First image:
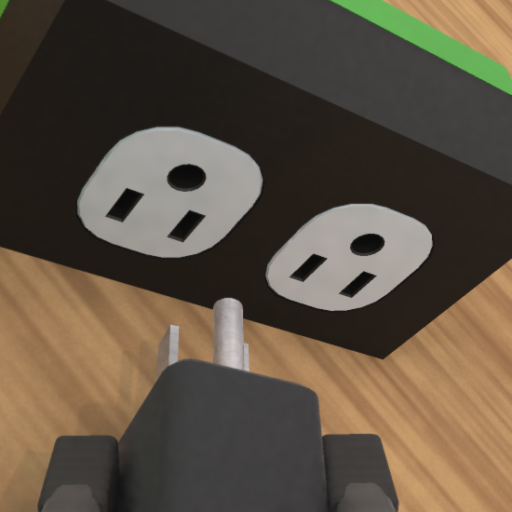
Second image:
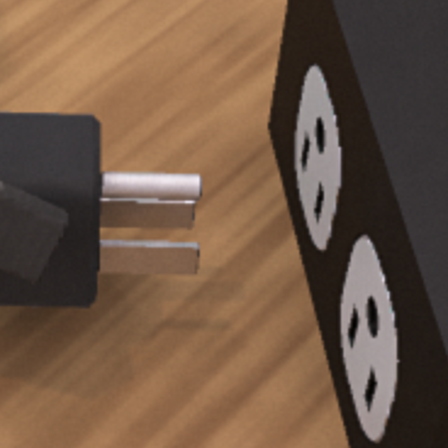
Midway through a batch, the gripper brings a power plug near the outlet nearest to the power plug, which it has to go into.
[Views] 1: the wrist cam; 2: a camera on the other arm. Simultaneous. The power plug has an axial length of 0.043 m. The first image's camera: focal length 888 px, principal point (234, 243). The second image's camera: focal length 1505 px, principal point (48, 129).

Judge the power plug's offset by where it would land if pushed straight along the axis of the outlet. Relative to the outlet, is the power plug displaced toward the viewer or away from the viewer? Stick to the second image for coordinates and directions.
Toward the viewer
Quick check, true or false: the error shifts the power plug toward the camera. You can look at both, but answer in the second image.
True
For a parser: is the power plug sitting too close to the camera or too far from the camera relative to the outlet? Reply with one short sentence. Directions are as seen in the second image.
It is too close to the camera.
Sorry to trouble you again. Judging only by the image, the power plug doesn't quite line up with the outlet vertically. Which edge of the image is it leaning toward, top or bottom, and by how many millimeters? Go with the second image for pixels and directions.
Bottom, 8.9 mm
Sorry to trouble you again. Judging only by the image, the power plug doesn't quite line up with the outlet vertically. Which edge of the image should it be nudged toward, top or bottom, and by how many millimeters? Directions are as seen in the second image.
Top, 8.9 mm
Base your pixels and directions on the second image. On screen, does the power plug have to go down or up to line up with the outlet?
Up
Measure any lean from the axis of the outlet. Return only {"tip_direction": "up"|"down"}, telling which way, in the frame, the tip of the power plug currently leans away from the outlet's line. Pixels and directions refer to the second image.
{"tip_direction": "down"}
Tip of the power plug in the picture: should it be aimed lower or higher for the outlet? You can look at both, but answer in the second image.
higher
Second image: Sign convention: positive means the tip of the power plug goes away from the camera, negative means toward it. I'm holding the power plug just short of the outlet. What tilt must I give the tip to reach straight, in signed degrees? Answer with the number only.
4
